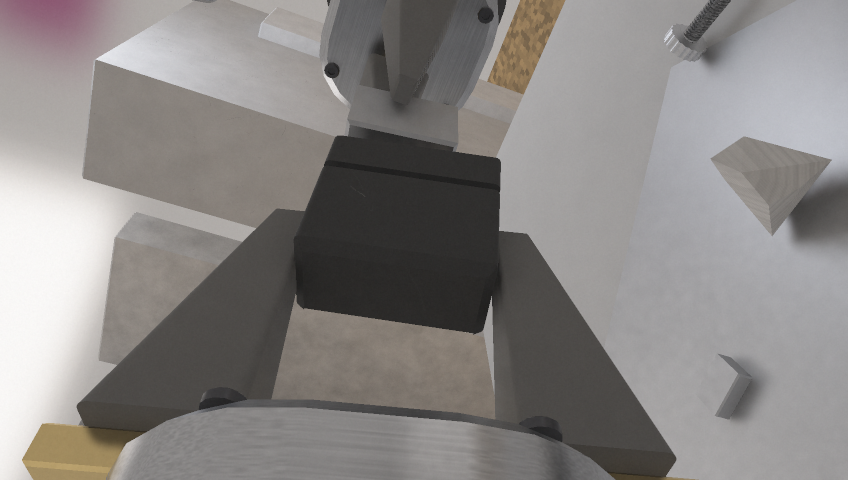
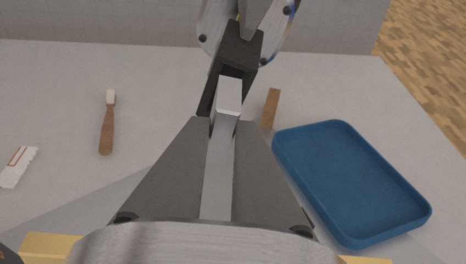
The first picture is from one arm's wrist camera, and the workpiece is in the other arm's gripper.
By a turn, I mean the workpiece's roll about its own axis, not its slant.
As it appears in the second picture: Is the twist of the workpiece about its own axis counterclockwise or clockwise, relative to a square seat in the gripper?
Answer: Clockwise
